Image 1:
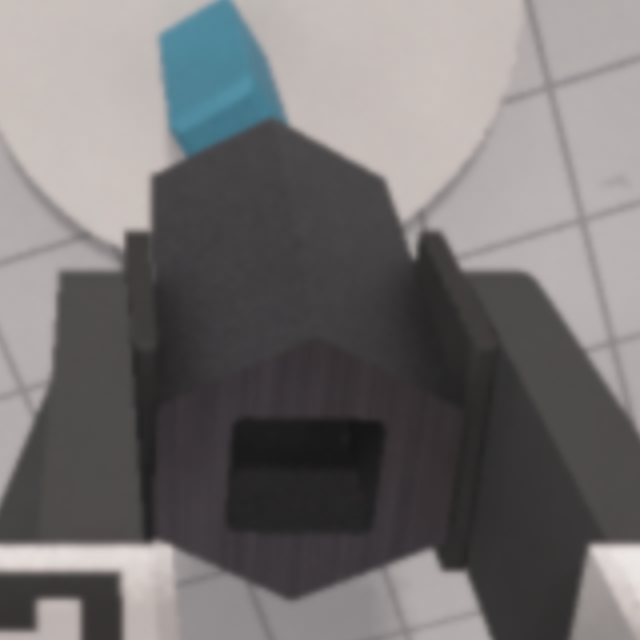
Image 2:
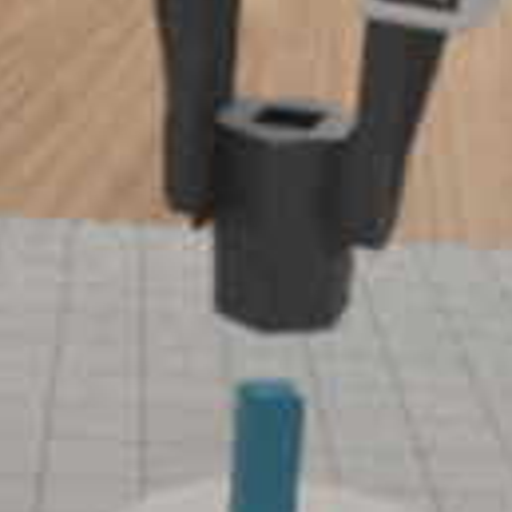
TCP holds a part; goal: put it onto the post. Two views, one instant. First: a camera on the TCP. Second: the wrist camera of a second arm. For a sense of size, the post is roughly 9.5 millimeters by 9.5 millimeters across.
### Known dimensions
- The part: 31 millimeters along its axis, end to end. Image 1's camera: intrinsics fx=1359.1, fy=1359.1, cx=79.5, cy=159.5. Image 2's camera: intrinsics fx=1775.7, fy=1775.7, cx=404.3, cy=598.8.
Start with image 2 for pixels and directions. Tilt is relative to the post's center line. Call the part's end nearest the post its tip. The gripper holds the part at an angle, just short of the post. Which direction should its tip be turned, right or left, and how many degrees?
Left, 2 degrees
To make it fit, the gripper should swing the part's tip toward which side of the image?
Left
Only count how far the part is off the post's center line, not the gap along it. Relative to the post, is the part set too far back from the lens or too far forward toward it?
Too far forward toward the lens, 3 mm.
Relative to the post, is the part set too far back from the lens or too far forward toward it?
Too far forward toward the lens, 3 mm.
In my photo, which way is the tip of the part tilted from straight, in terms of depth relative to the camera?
Away from the camera
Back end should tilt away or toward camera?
away
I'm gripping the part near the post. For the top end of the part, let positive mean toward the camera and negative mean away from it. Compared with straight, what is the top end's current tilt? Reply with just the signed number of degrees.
5
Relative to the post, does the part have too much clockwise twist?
Yes.
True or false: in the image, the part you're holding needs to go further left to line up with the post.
True
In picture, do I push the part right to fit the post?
No
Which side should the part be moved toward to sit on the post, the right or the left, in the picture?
left
